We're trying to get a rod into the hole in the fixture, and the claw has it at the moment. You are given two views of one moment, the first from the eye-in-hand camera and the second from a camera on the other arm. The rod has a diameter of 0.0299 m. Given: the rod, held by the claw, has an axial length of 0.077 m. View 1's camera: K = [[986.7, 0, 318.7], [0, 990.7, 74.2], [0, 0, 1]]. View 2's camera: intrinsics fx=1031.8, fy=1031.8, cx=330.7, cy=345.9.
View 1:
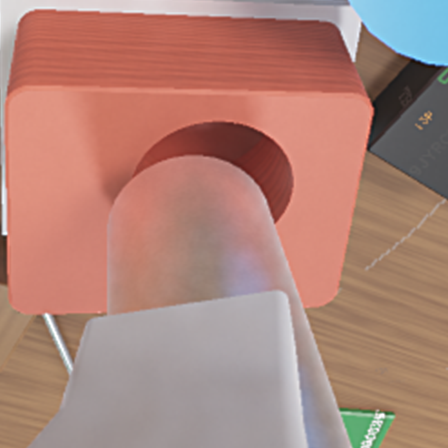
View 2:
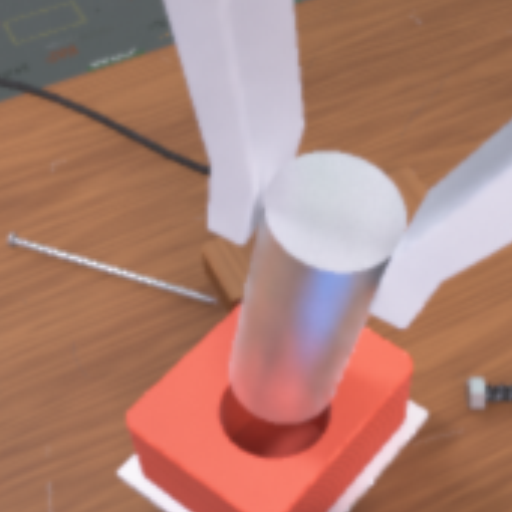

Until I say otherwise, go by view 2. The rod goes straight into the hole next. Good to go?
No. Tilt the rod's back end 9° to the left and 8° further from the camera, pivoting on its tip. Move the rod 3 mm to the left and 4 mm nearer to the camera. Then slide it straight in.
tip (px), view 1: (190, 231)
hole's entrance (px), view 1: (213, 189)
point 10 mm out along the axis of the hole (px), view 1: (218, 222)
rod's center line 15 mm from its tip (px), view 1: (197, 272)
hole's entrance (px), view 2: (275, 409)
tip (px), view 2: (283, 372)
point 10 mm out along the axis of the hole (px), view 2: (274, 389)
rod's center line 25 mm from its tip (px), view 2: (297, 329)
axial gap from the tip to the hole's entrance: 11 mm
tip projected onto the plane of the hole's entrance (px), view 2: (284, 395)
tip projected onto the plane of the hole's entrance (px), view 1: (185, 193)
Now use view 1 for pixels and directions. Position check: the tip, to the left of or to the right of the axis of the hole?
left
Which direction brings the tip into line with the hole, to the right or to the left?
right
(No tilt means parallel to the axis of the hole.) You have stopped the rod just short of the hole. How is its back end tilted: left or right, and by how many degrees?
Right, 2°
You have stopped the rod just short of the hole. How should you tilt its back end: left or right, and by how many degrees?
Left, 2°
